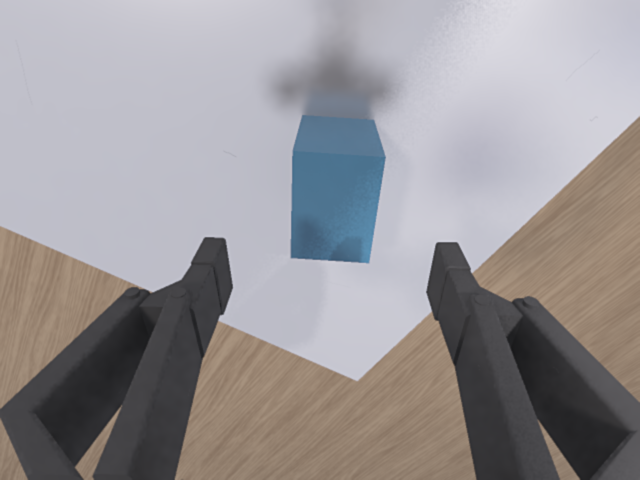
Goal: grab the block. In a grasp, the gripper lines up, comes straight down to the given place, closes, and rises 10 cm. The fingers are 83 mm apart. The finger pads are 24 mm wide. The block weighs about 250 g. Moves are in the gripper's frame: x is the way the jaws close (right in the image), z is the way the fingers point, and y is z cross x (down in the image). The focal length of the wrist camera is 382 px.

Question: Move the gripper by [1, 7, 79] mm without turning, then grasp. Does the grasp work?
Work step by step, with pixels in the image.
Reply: Open fingertips: [263, 195] and [402, 198]
Their height above the table: 72 mm
Way in: clear.
The fingers overlap it by 3 mm from their tips.
Width at the pads: 52 mm
Once gripped, the pads press on it head-on.
Weight: about 250 g
Center of mass: [334, 185], 9 mm horizontally from the middle of where it's gripped
The pads can hold that.
Answer: Yes.

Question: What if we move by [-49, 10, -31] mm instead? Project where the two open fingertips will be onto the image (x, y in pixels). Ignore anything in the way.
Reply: [81, 333] and [307, 340]

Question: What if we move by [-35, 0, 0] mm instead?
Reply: [147, 262] and [345, 266]
